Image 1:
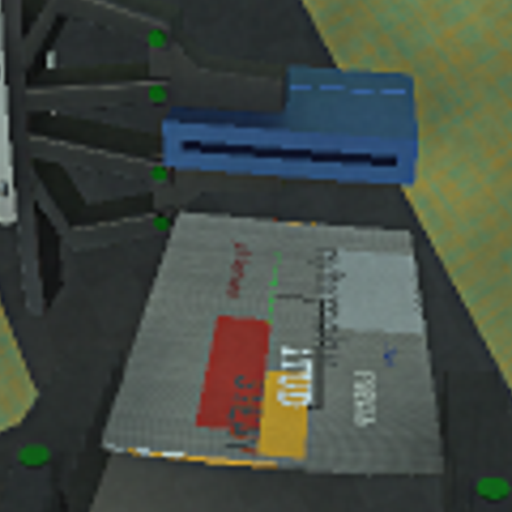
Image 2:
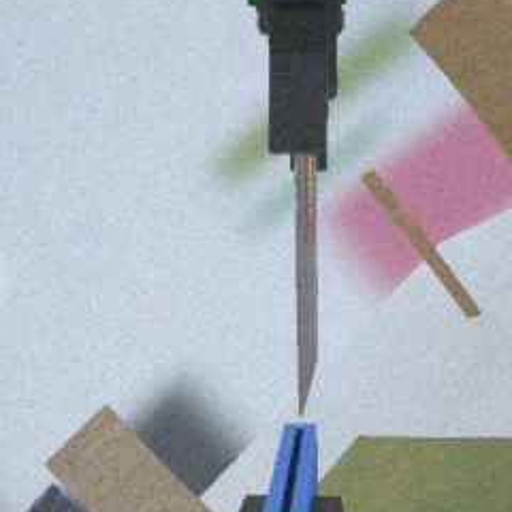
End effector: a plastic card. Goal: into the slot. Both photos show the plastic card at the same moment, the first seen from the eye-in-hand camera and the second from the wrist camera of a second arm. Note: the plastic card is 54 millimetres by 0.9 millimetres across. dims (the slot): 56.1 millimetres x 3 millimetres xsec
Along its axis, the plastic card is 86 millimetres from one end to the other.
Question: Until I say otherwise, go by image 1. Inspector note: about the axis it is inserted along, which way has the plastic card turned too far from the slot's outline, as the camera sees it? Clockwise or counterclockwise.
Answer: clockwise

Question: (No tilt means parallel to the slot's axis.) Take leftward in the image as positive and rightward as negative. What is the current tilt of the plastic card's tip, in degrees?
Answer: 2°

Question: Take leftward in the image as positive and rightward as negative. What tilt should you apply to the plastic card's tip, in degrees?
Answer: -2°

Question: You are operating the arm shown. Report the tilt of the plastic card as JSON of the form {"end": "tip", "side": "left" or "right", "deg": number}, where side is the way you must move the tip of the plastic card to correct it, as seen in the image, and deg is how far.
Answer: {"end": "tip", "side": "right", "deg": 2}

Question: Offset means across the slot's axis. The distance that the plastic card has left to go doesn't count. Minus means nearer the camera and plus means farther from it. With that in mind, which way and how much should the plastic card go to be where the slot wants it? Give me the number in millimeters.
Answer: -5.1 mm

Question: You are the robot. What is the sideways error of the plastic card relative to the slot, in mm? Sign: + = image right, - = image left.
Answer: +4.8 mm

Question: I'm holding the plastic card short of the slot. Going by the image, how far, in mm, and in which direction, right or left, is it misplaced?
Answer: 4.8 mm, right

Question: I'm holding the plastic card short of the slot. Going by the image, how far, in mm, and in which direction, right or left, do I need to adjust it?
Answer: 4.8 mm, left

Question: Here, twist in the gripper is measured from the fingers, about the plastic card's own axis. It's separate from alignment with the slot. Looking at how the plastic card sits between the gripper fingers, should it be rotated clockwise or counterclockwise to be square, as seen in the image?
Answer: Counterclockwise
